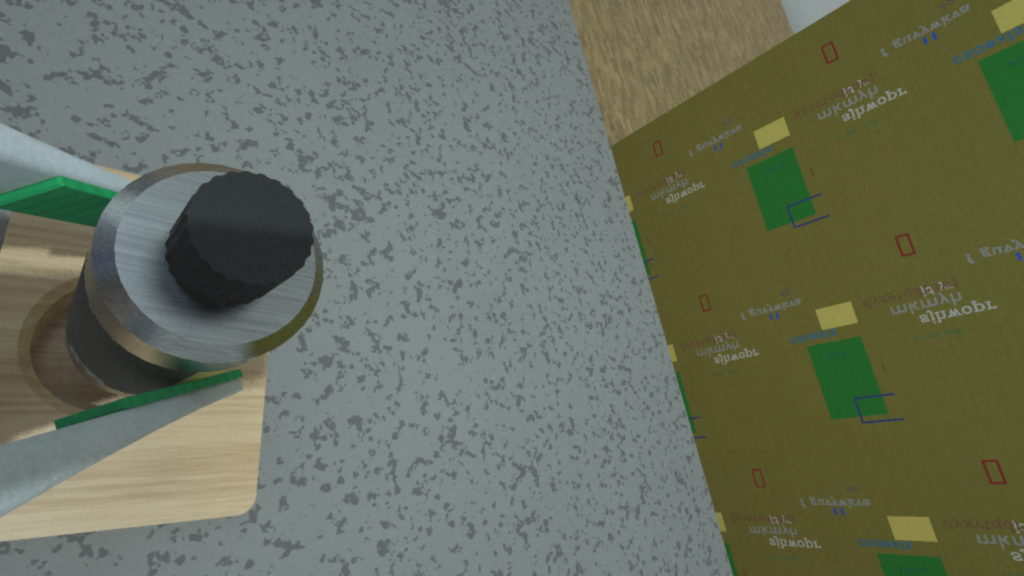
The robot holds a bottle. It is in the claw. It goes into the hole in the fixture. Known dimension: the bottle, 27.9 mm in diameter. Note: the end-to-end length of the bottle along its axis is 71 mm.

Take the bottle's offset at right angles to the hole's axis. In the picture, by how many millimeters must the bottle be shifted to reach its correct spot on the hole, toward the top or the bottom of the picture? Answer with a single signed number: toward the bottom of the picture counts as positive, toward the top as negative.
-1.0 mm

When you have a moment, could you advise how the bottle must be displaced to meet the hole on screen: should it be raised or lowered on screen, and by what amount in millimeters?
Raised, 1.0 mm

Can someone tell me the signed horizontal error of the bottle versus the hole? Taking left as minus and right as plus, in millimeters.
+3.4 mm

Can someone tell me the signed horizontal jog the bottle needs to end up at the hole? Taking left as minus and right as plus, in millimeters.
-3.4 mm

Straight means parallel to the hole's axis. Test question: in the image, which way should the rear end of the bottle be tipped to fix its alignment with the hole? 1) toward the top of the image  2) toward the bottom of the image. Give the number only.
1

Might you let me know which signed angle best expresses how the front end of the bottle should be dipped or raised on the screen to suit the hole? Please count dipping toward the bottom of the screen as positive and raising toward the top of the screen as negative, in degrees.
+3°

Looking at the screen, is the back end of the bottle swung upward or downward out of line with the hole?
downward
